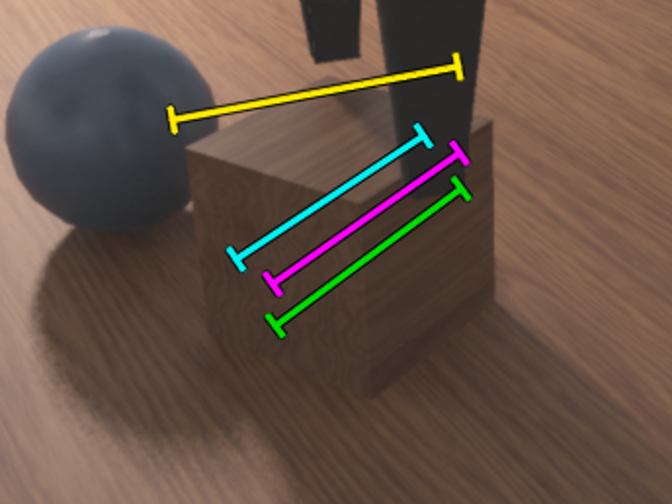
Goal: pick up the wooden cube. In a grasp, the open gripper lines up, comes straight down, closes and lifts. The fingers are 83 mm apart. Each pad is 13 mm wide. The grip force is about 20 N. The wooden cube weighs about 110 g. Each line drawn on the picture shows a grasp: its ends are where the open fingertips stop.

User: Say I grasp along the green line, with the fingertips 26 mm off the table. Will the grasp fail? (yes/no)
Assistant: no
